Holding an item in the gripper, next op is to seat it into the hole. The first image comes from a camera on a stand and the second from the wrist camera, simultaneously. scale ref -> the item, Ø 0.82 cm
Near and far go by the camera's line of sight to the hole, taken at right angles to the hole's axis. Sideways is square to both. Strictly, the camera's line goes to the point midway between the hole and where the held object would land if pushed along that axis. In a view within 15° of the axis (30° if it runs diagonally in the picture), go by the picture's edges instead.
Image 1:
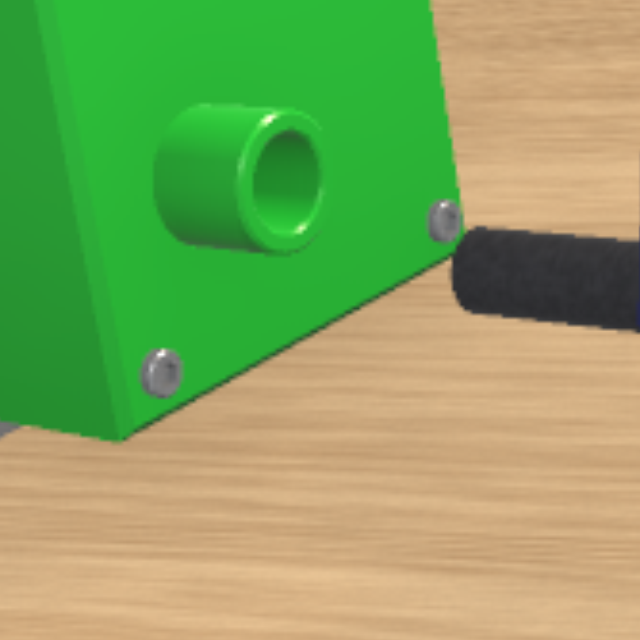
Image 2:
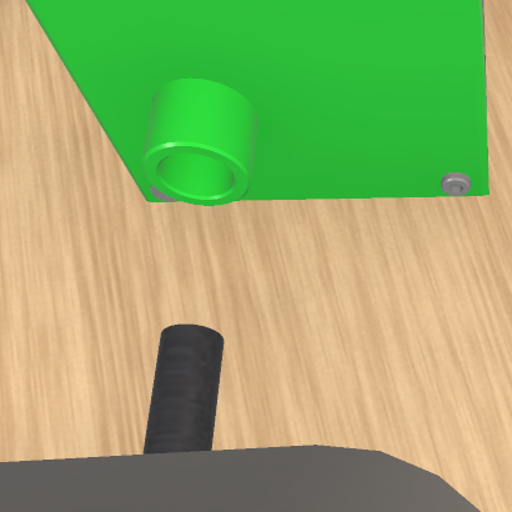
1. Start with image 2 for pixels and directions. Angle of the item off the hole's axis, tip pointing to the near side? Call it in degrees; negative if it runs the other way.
-0.4
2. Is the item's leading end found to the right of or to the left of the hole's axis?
Right
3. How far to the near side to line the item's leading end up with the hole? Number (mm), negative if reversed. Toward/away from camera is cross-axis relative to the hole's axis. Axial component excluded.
6.6
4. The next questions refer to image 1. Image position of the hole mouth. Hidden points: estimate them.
(289, 182)
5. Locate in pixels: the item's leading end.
(477, 270)
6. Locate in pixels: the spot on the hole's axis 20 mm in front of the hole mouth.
(448, 196)
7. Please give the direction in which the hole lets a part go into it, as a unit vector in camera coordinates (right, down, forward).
[-0.77, -0.03, 0.64]
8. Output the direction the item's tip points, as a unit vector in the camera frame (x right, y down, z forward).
[-0.77, -0.03, 0.63]
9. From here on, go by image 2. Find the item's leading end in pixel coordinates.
(192, 338)
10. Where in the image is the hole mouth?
(196, 177)
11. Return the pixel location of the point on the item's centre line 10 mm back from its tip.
(184, 403)
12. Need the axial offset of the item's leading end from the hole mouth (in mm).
22.3 mm
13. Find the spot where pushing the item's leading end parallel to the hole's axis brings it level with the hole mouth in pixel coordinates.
(210, 206)
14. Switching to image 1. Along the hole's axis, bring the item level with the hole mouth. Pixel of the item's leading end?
(299, 250)
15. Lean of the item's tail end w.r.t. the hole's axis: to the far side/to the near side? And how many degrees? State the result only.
Far side, 0.1°
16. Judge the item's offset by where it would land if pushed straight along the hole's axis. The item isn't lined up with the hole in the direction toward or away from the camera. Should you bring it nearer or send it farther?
Nearer
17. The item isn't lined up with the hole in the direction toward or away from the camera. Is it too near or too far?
Too far
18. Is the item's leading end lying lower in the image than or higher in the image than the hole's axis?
Lower
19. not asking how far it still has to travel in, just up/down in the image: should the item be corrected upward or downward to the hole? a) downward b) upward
b
